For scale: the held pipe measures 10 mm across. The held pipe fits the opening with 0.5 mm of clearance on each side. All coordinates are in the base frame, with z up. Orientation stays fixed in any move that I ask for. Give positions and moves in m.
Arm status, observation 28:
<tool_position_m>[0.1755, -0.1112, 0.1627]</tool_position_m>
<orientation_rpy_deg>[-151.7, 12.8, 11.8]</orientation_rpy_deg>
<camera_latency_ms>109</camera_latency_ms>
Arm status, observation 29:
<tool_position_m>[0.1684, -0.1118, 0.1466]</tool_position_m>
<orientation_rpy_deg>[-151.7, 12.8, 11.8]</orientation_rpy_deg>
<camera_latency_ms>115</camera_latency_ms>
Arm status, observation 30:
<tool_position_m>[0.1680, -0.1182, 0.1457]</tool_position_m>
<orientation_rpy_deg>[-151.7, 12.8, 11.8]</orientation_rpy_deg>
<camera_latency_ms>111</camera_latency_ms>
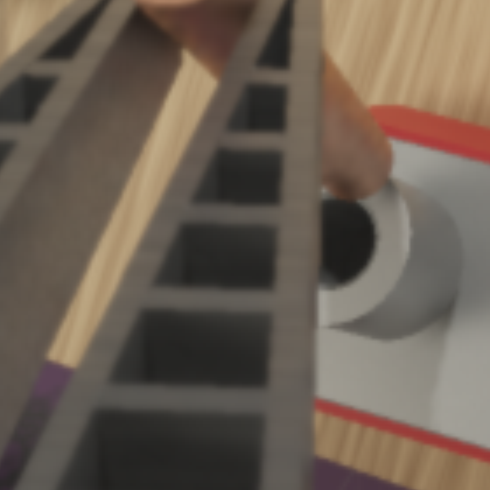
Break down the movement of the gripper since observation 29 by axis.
[-0.0004, -0.0064, -0.0009]
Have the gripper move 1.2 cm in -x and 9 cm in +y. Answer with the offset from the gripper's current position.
[-0.0120, 0.0900, 0.0000]
